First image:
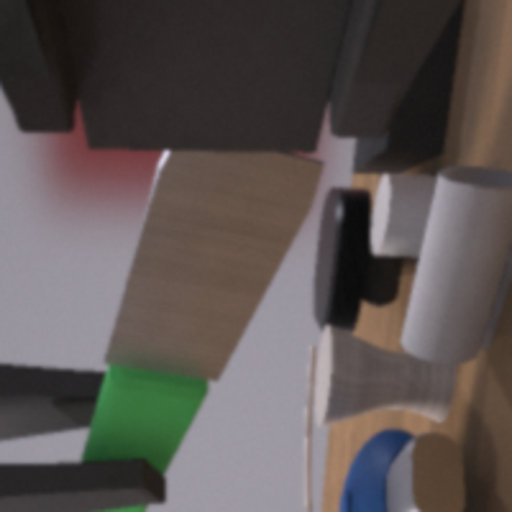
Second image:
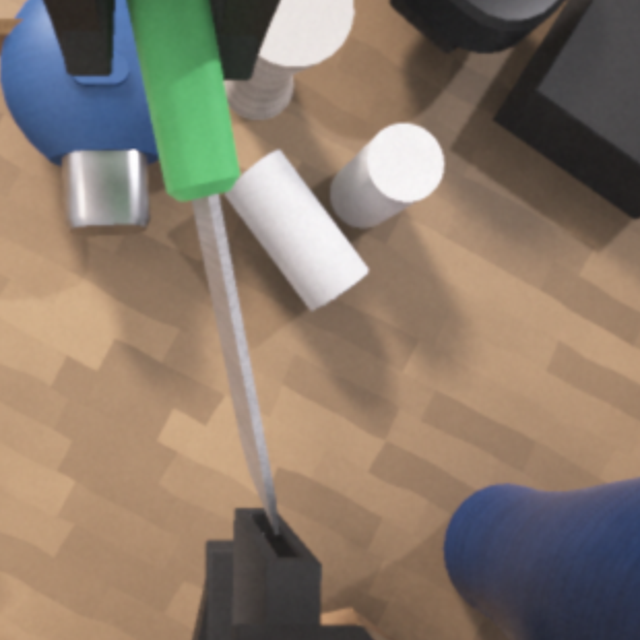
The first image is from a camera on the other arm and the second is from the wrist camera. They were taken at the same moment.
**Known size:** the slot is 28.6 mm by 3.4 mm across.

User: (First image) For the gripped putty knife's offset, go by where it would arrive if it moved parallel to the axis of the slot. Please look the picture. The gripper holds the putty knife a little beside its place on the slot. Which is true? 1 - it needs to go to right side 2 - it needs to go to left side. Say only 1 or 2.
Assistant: 2
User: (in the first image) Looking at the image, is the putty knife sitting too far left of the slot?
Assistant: No
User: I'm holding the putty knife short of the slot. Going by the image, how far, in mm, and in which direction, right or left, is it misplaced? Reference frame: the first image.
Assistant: 8 mm, right
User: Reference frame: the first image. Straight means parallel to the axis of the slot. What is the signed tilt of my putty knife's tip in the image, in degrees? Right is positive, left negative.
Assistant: 15.4°
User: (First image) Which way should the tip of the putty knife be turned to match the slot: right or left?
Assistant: Left
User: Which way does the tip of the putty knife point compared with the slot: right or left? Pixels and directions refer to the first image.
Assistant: Right
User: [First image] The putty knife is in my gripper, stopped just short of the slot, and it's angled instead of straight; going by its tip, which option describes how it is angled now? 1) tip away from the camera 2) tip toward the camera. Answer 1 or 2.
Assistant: 1
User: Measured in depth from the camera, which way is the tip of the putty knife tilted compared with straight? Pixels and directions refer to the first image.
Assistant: Away from the camera
